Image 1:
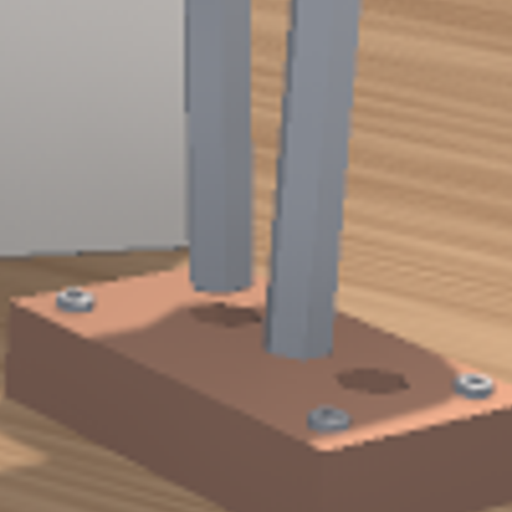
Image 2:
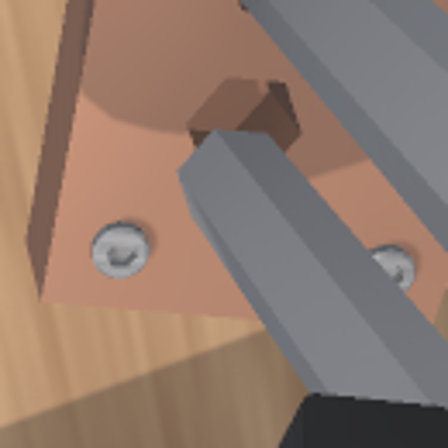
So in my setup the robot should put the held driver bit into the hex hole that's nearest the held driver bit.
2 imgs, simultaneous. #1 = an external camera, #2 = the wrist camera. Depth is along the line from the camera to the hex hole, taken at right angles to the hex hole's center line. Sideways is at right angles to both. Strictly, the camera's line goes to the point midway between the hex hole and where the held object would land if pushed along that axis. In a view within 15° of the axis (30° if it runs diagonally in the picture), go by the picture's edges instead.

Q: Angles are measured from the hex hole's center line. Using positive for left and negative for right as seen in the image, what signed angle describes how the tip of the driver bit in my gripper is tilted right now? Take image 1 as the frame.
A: -5.1°

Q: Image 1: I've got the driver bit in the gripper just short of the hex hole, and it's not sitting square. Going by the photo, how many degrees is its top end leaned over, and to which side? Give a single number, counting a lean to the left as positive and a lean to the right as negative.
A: 5.1°

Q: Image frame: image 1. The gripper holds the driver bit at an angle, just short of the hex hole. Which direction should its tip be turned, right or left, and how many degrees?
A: Left, 5.1 degrees

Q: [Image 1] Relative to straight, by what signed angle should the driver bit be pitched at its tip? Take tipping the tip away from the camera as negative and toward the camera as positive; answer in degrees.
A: +2.6°

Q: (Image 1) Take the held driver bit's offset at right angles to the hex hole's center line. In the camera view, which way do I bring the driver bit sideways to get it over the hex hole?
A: To the right

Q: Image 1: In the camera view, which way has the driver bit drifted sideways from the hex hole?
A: To the left

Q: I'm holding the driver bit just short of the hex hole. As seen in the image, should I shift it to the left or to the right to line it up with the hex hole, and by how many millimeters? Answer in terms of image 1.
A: To the right, 1 mm

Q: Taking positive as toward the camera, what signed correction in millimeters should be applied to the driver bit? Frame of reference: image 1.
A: +3 mm

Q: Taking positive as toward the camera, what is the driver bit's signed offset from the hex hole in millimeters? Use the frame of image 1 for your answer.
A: -3 mm

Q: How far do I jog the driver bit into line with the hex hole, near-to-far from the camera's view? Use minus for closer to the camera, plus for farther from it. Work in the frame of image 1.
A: -3 mm
